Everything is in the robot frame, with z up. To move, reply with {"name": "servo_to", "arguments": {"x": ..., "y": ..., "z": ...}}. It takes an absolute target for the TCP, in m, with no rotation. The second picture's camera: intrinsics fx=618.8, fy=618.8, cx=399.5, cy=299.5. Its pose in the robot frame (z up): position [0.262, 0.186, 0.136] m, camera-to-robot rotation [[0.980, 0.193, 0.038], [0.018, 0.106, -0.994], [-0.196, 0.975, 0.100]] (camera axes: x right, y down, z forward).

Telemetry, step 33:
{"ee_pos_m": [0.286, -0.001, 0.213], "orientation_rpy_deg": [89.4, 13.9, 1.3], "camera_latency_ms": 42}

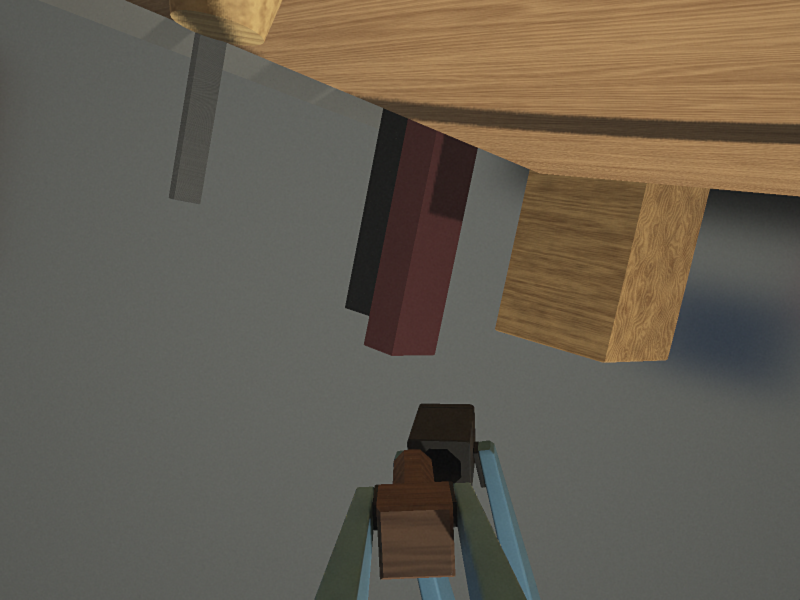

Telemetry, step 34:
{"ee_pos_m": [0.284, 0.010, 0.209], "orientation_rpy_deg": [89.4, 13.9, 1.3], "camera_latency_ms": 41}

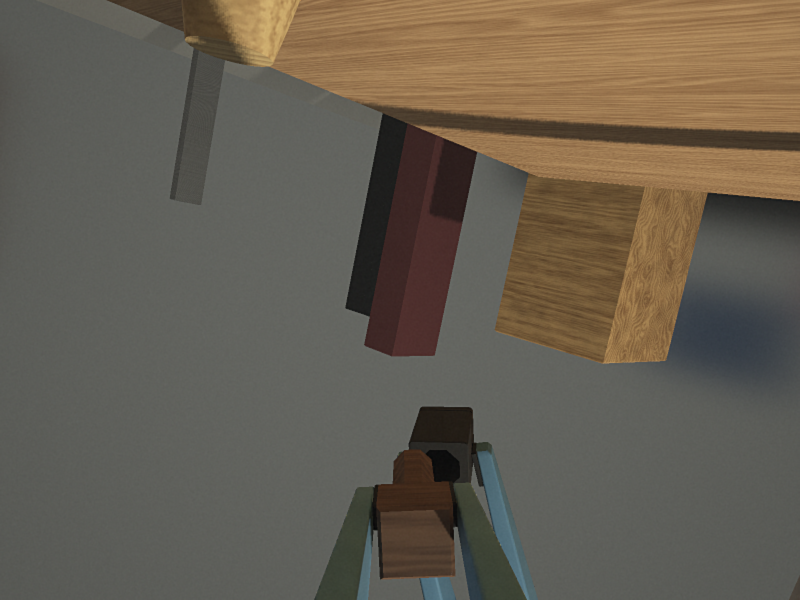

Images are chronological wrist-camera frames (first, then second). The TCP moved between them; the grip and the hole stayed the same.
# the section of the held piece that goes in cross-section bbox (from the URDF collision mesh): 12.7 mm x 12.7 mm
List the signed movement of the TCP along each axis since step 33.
[-0.002, 0.011, -0.004]
